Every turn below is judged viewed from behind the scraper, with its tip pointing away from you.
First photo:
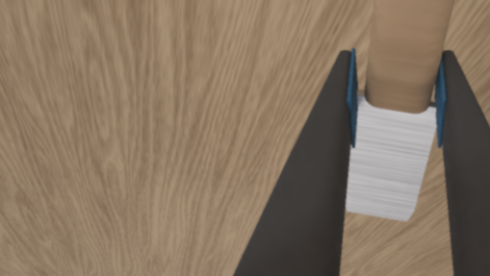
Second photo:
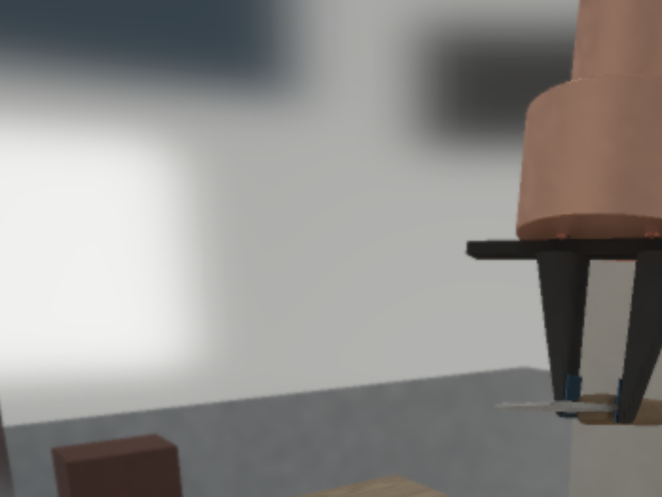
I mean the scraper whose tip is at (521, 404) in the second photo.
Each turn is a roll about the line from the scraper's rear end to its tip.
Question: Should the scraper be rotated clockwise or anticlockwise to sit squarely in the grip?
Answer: Anticlockwise
